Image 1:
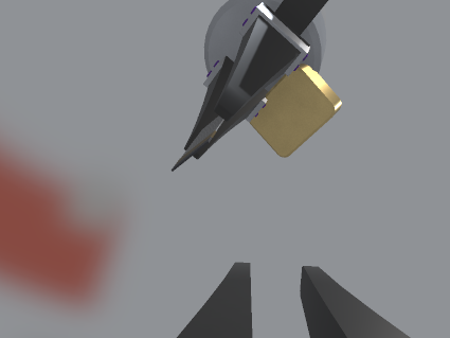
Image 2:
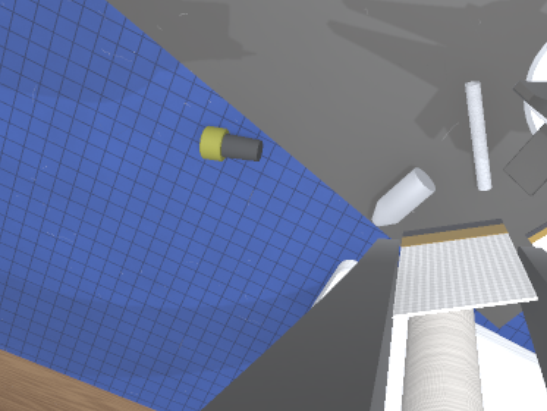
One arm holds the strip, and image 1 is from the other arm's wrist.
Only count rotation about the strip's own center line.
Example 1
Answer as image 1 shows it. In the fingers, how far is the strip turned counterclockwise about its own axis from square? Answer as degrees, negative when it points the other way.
-11
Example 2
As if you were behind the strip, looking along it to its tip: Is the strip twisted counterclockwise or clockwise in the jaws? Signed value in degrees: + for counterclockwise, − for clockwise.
11
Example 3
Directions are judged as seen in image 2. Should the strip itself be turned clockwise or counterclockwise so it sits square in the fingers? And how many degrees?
Clockwise, 11°
